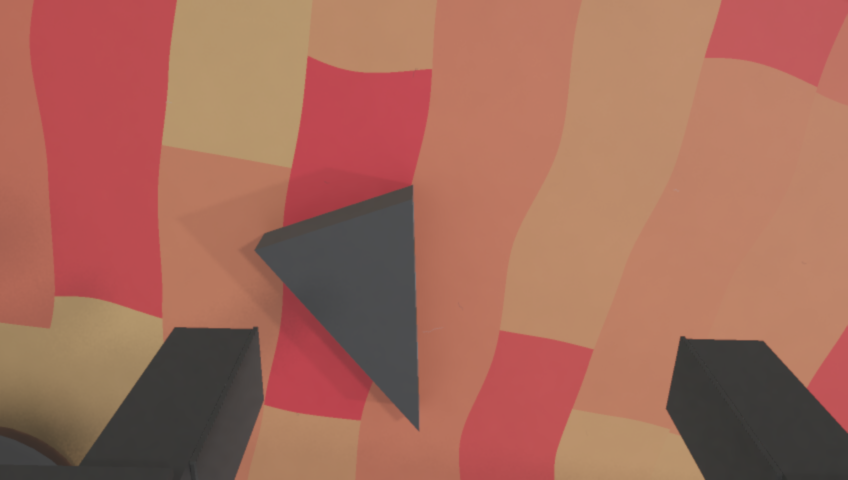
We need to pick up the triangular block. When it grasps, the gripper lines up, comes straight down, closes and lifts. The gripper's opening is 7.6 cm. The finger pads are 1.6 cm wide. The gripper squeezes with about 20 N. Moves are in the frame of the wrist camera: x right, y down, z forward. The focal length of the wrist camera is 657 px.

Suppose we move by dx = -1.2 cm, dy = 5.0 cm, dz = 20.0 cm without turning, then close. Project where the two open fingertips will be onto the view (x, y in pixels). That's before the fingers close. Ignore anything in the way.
[337, 389] and [493, 392]

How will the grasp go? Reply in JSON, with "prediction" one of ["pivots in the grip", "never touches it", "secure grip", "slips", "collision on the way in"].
{"prediction": "secure grip"}

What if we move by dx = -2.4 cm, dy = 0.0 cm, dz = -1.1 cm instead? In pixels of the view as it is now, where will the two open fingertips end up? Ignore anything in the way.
[100, 375] and [552, 385]

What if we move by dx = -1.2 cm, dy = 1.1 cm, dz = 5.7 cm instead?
[267, 365] and [547, 371]

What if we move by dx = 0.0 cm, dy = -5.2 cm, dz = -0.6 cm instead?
[253, 75] and [685, 87]

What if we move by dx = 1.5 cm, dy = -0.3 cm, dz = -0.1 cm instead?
[341, 350] and [755, 359]
